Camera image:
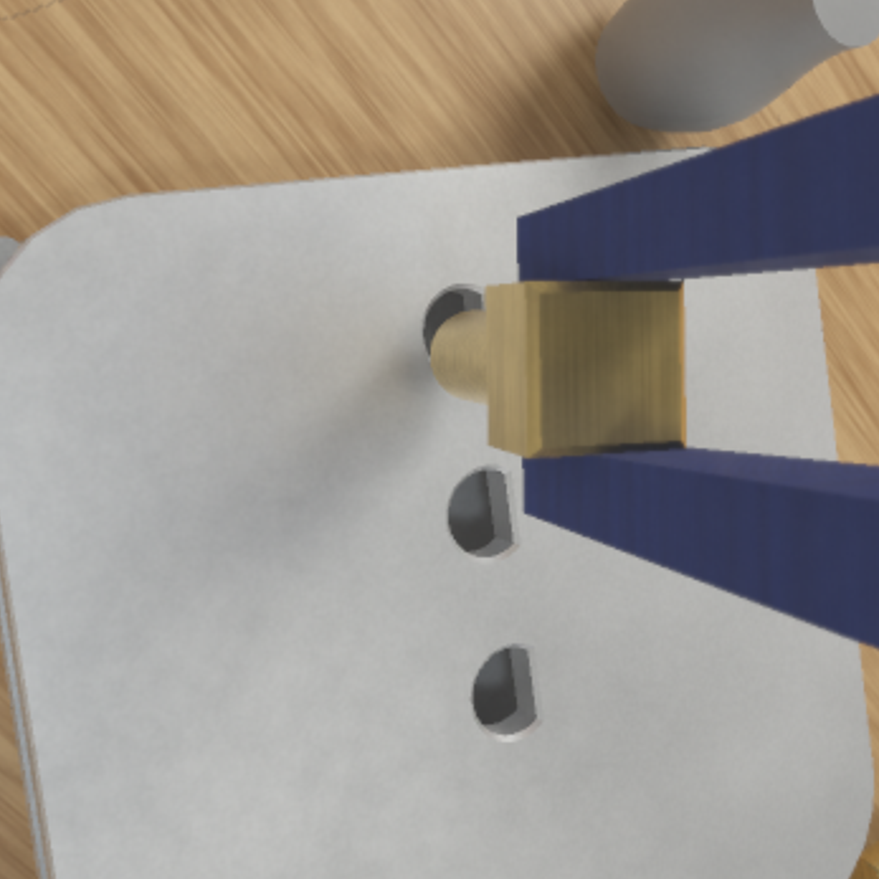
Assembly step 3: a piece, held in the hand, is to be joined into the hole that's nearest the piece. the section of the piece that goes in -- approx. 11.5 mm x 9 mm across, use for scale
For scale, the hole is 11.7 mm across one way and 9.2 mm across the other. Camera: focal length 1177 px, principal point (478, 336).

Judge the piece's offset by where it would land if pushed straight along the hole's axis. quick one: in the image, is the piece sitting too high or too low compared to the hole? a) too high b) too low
b
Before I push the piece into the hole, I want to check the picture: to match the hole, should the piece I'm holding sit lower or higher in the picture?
higher
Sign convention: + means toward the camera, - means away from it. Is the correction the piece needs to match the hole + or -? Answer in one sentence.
The correction is -.
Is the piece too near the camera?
Yes
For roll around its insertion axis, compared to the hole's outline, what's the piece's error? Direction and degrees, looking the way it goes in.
Clockwise 7°
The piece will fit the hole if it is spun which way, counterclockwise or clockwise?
counterclockwise
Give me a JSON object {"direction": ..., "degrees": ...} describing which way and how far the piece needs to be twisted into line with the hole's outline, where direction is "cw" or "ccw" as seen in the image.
{"direction": "ccw", "degrees": 7}
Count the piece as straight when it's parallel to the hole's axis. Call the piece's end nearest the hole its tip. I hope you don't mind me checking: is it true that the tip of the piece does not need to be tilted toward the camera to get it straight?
No
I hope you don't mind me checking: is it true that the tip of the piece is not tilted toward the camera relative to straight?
Yes
